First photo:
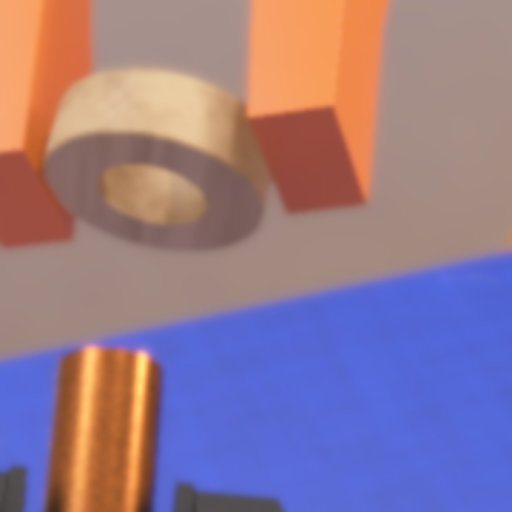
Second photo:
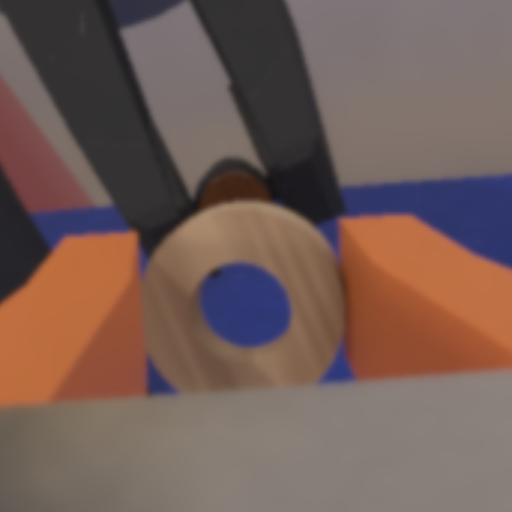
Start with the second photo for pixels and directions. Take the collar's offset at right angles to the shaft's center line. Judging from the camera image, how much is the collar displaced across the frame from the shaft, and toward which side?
1 mm toward the right
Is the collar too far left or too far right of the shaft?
right
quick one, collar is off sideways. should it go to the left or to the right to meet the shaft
to the left
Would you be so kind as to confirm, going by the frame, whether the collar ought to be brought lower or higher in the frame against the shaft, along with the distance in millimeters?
Higher, 10 mm
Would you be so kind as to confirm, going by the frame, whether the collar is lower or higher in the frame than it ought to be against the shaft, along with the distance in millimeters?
Lower, 10 mm
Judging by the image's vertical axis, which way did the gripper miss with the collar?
Down
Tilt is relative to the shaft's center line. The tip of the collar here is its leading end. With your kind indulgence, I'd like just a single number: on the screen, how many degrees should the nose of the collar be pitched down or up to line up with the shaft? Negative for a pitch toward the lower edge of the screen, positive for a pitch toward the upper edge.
-4°
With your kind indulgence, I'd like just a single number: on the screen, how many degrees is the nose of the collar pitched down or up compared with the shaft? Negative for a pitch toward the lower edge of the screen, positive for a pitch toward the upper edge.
+4°
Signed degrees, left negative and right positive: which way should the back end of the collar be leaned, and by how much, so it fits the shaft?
+8°
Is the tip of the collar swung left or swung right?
It's swung right.
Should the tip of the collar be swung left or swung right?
It should be swung left.
